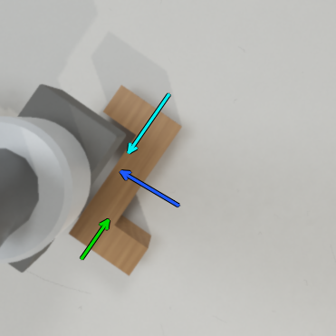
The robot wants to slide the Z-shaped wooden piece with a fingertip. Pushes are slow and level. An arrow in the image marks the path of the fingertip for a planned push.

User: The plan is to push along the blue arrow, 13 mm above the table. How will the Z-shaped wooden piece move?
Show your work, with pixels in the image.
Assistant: The push goes from (178, 205) to (121, 171).
In the image, it goes mostly left.
The center of mass is at (128, 176).
The push's line passes through the center of mass.
Pushing left, through the center of mass, slides it with almost no turn.
Answer: It slides along with almost no turn.
